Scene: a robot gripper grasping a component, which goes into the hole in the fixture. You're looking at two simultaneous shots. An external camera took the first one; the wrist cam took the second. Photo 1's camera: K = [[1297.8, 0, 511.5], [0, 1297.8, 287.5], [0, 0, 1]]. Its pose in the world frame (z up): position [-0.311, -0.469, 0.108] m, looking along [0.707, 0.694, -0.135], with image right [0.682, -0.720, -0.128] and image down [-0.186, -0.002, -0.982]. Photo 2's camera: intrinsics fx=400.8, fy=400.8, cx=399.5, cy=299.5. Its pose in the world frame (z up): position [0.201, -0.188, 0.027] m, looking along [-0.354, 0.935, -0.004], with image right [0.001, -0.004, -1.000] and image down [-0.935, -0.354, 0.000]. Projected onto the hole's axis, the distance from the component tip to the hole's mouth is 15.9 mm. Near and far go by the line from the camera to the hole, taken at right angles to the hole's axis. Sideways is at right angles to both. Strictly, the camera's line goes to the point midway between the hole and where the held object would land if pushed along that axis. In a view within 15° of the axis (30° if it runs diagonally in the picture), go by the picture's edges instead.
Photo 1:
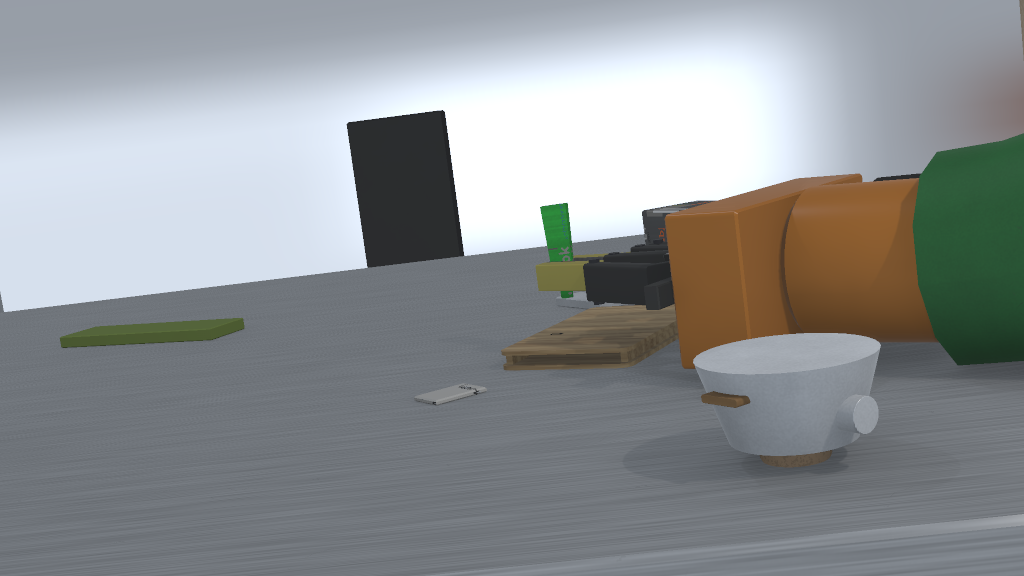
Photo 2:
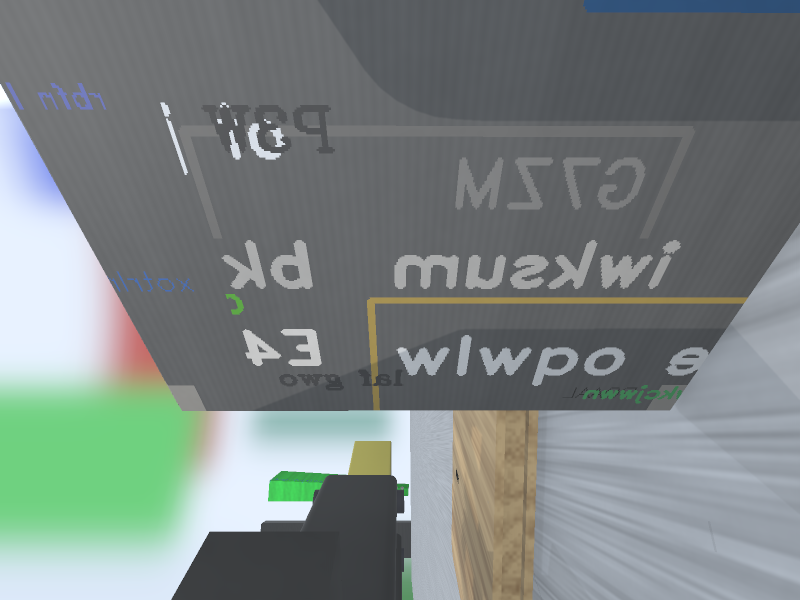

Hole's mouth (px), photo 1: [556, 333]

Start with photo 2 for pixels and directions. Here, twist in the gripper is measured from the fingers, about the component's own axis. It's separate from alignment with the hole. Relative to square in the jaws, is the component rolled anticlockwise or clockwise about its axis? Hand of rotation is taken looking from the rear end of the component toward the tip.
Anticlockwise

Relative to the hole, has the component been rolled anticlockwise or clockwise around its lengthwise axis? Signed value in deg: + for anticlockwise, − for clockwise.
14
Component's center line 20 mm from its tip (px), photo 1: [560, 252]
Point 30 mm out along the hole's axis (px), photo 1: [548, 266]
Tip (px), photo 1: [567, 297]
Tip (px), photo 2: [408, 489]
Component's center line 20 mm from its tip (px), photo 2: [343, 487]

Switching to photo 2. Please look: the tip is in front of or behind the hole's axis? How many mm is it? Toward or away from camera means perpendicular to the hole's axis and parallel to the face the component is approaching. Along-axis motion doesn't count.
6.5 mm in front

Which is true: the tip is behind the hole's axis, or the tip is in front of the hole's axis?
In front

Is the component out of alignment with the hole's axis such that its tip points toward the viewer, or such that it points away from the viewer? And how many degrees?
1° toward
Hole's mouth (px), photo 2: [457, 476]

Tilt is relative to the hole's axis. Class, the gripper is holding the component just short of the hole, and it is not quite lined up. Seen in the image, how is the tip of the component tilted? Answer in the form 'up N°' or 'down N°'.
down 2°

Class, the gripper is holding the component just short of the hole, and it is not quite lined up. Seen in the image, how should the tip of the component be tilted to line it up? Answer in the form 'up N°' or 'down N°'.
up 2°
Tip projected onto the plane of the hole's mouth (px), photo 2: [460, 489]
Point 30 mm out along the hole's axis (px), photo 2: [364, 476]
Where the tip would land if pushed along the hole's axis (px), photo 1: [572, 333]
